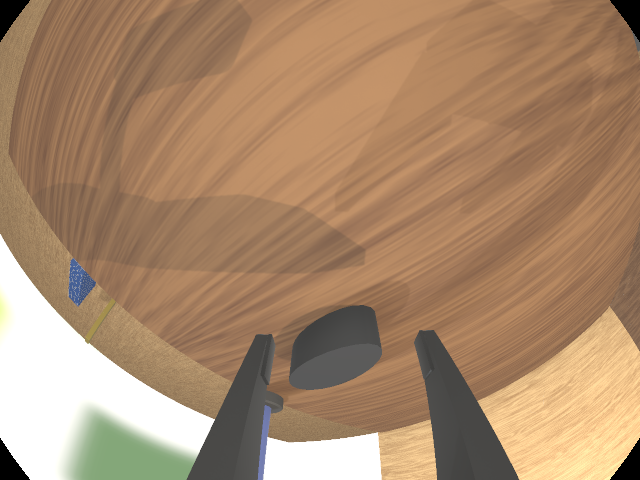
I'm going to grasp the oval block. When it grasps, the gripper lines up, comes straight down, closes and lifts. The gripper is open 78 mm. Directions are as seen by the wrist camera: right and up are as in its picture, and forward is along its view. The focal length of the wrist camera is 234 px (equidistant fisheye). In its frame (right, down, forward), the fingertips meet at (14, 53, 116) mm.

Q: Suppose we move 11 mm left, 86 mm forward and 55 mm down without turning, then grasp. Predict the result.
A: A finger hits the oval block on the way in.

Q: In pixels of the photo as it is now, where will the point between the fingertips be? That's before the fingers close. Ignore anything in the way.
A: (323, 355)
